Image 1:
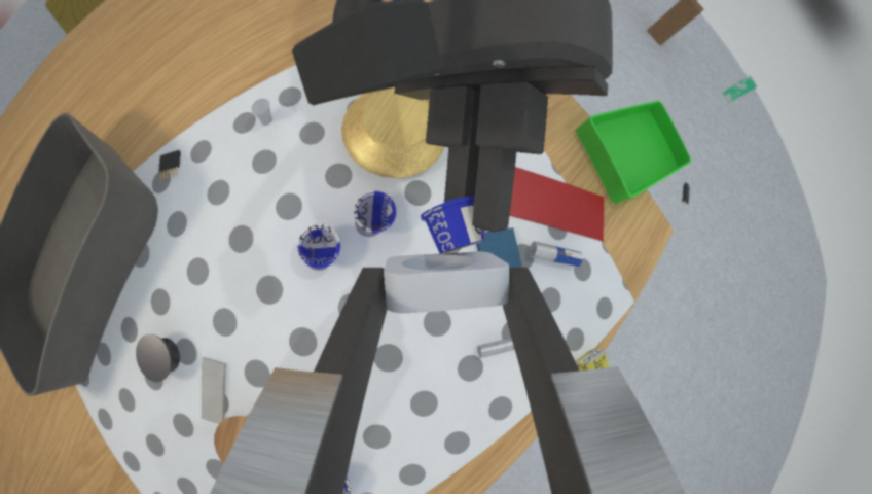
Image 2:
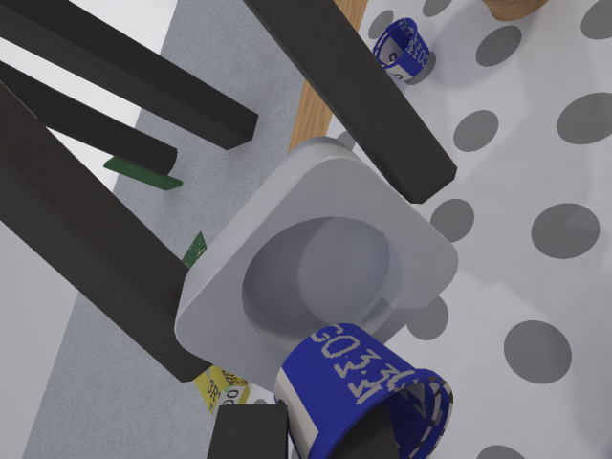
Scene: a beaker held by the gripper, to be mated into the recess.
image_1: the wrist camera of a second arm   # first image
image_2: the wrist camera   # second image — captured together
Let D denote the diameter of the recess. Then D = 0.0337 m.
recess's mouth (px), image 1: (438, 261)
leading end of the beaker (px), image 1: (463, 246)
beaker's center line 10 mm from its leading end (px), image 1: (456, 227)
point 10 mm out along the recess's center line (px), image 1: (438, 239)
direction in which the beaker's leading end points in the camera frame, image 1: [0.30, 0.95, -0.06]
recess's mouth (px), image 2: (325, 291)
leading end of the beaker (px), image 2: (324, 371)
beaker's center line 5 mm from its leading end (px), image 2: (337, 387)
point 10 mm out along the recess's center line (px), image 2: (336, 323)
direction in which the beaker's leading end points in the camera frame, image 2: [-0.49, -0.38, 0.78]
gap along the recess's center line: 4.5 mm
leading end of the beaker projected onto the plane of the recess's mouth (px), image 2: (320, 355)
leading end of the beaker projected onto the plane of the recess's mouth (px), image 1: (463, 255)
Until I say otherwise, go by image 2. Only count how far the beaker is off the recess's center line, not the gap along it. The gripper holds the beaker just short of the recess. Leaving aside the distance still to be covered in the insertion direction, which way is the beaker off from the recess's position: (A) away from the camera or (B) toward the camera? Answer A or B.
A
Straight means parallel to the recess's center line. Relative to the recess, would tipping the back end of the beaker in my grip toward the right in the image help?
No
